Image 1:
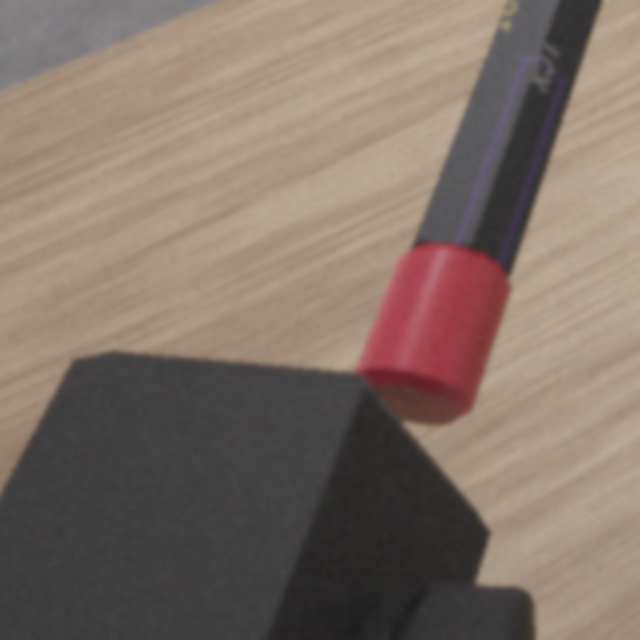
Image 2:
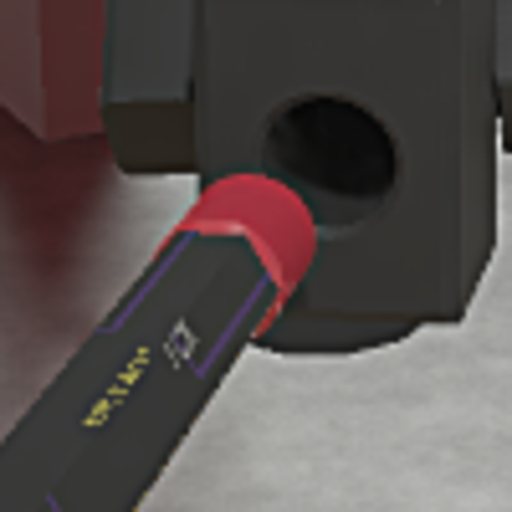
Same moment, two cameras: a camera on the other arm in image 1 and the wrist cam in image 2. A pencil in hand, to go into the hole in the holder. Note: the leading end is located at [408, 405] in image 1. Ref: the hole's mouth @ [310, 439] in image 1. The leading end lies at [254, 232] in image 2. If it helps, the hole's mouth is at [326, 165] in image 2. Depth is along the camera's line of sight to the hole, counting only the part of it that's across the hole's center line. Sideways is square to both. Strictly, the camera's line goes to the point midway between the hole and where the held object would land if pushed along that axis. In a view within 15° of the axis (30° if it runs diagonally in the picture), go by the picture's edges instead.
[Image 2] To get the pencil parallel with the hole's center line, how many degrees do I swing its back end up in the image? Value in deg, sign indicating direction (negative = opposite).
0

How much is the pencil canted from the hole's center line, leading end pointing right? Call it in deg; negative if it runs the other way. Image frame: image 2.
0

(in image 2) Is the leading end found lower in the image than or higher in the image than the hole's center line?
Lower

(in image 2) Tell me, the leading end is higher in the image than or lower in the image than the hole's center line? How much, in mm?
4.2 mm lower

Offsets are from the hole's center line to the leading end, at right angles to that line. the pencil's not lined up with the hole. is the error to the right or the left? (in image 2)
to the left

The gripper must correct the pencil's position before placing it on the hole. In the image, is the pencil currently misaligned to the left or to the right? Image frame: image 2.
To the left

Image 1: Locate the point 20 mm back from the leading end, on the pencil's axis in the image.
[481, 204]

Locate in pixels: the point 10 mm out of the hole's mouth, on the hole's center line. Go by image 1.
[356, 326]

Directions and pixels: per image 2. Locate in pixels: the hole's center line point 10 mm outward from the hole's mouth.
[300, 203]

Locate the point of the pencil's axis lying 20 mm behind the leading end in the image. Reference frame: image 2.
[189, 319]

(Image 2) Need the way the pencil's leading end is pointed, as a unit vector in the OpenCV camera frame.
[0.02, -0.22, 0.98]

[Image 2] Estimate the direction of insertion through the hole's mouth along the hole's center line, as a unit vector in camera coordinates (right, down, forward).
[0.02, -0.22, 0.98]

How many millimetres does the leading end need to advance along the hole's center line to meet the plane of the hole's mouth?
5.2 mm

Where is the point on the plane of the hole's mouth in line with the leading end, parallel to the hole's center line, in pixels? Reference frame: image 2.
[268, 212]

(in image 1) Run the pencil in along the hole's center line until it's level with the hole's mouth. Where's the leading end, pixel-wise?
[387, 465]
